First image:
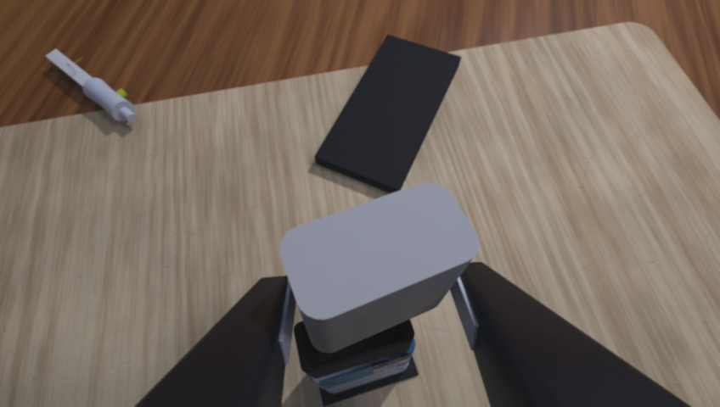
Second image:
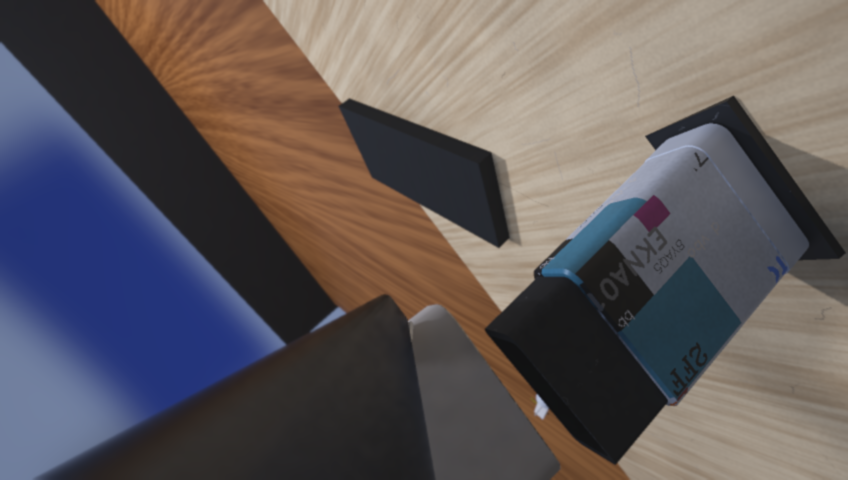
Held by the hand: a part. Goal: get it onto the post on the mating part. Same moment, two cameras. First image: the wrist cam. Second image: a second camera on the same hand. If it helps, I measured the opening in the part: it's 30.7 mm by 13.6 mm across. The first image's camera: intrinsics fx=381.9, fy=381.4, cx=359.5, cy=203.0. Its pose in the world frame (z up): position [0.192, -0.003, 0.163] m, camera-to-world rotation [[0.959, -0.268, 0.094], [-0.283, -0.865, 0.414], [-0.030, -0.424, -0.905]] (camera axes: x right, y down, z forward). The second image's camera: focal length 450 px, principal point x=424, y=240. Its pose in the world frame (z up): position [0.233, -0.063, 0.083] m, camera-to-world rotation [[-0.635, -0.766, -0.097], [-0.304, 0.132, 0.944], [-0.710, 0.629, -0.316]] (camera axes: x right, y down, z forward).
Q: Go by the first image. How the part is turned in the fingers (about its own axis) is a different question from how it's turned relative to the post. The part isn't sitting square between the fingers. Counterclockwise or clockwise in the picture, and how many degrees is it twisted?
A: Counterclockwise, 19°
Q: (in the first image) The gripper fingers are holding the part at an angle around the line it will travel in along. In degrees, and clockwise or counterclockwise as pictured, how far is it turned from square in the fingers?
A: 19 degrees, counterclockwise
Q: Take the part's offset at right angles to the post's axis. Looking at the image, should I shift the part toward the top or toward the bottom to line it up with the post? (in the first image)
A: Shift it toward the bottom of the image.
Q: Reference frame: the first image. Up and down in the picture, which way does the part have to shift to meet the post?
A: Down
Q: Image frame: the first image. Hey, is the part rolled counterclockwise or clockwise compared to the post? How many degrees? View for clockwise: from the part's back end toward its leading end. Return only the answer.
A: counterclockwise, 7 degrees
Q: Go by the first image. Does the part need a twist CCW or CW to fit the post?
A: It needs a 7° twist CW.
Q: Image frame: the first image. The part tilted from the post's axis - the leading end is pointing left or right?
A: left
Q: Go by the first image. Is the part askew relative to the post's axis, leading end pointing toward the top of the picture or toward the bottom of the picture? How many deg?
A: down, 2 degrees
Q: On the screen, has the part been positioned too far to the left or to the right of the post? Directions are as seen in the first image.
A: It has been positioned too far to the right.
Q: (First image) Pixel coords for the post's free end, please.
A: x=353, y=331
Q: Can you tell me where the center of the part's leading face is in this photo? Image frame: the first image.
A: x=370, y=295
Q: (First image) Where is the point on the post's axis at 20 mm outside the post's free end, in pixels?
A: x=347, y=312
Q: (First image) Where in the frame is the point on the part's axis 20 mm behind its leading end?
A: x=376, y=266
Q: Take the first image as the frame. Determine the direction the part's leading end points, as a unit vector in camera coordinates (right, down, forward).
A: [-0.04, 0.51, 0.86]
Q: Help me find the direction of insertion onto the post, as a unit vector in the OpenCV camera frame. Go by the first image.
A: [0.05, 0.49, 0.87]
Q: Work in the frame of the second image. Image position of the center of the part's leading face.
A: x=489, y=381
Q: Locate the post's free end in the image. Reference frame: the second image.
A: x=546, y=393
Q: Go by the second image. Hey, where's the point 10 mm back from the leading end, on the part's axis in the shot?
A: x=447, y=416
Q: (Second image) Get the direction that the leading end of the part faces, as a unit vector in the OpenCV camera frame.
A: [0.79, -0.56, 0.25]
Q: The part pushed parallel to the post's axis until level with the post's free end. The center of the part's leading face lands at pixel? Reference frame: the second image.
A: x=509, y=360
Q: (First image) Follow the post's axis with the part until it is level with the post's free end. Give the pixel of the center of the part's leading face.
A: x=371, y=301
